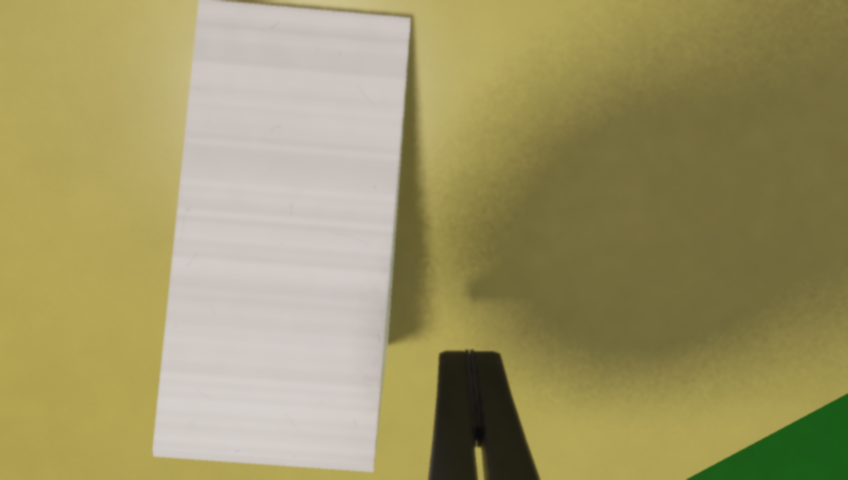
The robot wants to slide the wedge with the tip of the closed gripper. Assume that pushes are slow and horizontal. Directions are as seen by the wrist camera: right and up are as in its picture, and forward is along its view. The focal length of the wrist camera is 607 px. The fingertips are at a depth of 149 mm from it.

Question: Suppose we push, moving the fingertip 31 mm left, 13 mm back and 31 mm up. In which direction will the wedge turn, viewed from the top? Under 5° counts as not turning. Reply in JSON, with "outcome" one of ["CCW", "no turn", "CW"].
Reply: {"outcome": "CCW"}
